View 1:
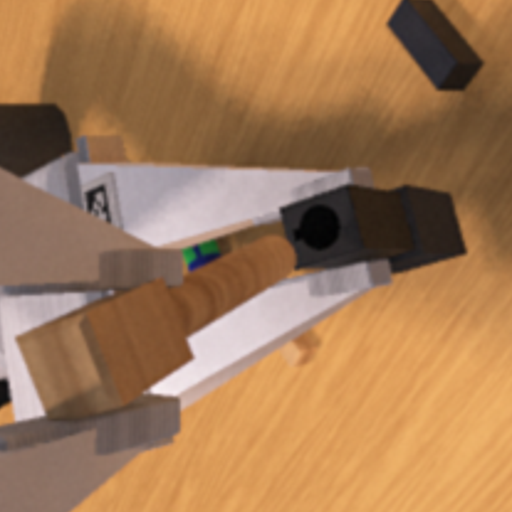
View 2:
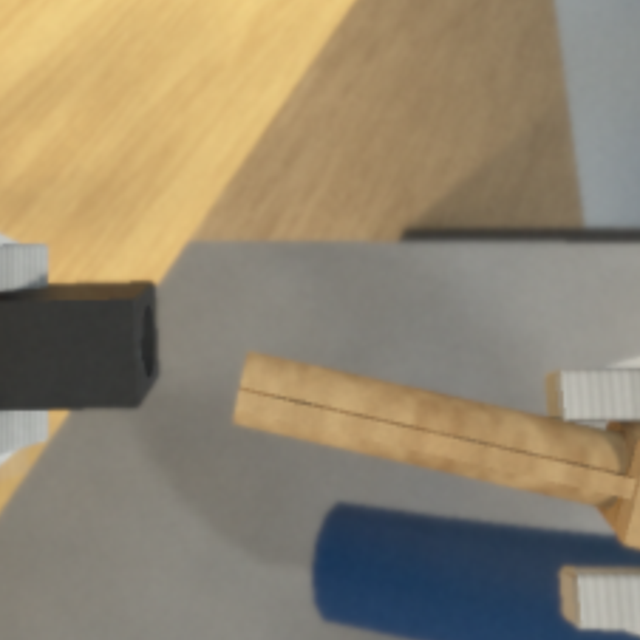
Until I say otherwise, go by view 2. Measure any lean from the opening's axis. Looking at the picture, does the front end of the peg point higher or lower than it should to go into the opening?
higher

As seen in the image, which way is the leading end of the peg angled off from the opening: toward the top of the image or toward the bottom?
top

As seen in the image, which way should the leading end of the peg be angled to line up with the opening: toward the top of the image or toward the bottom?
bottom

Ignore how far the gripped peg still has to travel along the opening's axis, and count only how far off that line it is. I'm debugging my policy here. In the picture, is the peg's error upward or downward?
Downward

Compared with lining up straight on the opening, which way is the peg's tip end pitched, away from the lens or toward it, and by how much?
Toward the lens, 3°

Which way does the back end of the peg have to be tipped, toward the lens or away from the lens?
Toward the lens

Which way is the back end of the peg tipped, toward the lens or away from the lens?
Away from the lens

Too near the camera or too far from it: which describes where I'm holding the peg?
Too near the camera.
